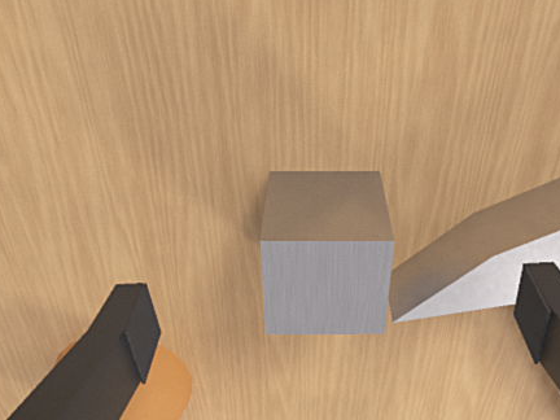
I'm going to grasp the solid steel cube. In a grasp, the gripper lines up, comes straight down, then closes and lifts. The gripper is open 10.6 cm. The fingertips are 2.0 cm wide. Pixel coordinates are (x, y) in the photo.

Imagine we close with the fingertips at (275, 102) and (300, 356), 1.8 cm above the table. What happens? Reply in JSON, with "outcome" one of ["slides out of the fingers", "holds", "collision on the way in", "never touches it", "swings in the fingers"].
{"outcome": "holds"}
